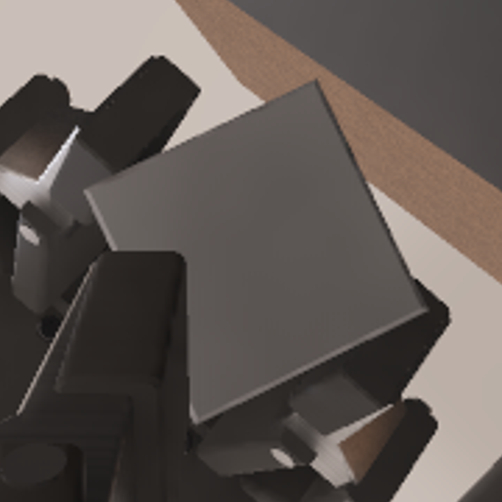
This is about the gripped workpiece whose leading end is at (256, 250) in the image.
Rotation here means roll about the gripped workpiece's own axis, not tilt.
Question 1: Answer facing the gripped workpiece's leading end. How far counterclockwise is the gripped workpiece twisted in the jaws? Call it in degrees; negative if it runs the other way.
-23

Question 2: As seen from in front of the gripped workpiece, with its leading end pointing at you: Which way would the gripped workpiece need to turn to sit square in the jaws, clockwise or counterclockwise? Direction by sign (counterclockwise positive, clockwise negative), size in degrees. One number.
23
